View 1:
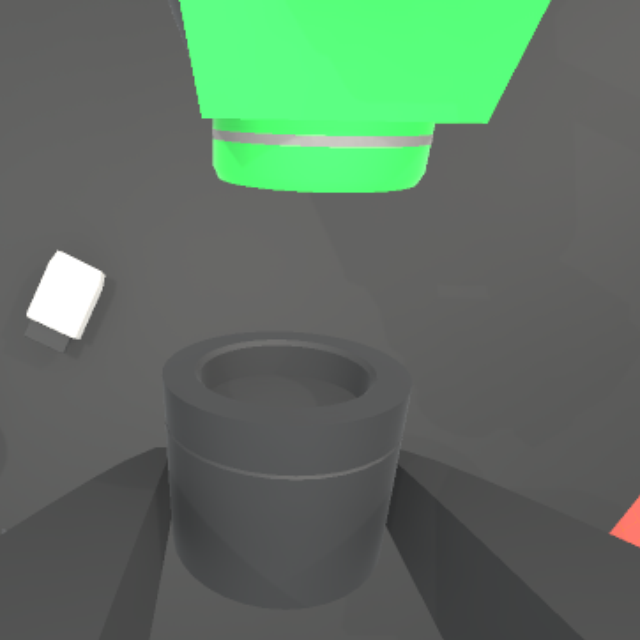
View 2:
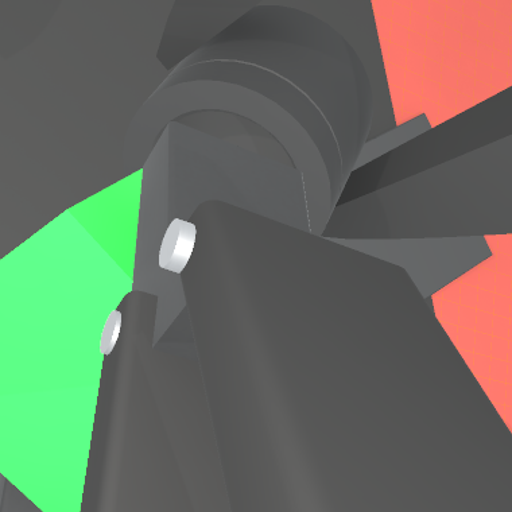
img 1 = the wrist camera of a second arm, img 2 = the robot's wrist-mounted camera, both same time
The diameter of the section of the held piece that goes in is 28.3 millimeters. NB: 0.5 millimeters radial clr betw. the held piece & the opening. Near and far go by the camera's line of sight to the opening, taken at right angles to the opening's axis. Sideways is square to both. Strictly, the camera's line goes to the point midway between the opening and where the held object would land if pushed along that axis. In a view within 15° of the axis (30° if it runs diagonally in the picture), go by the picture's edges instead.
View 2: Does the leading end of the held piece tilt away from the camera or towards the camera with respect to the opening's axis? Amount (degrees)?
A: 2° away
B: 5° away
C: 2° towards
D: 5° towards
B

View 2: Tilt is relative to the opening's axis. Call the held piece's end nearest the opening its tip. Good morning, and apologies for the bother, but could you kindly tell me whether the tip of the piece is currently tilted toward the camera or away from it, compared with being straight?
Away

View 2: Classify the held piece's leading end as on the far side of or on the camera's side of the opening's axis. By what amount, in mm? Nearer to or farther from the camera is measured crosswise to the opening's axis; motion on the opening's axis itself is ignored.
4.3 mm to the camera's side

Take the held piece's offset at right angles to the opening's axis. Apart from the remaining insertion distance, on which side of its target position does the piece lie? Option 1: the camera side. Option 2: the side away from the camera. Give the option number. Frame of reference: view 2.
1

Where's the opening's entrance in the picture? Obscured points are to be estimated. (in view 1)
(284, 368)

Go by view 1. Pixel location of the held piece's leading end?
(315, 178)

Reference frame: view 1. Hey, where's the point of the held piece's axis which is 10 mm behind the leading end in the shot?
(323, 91)

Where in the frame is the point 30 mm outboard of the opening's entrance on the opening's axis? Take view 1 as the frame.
(295, 175)

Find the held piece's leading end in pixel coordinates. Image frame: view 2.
(169, 256)

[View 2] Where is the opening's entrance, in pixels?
(223, 184)

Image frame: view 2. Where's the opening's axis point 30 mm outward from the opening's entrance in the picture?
(163, 276)

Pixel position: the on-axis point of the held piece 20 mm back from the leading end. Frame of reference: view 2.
(125, 327)

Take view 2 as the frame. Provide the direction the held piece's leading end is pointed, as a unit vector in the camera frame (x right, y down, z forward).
[0.28, -0.59, 0.76]

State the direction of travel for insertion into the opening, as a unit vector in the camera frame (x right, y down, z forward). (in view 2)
[0.33, -0.64, 0.70]

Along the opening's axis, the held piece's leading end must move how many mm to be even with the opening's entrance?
29.7 mm

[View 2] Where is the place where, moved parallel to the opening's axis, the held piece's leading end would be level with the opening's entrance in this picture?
(229, 166)

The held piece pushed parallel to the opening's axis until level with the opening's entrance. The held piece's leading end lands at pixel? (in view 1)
(300, 376)

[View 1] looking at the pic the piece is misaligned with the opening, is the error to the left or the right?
to the right

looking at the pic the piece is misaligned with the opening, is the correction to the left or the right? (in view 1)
to the left
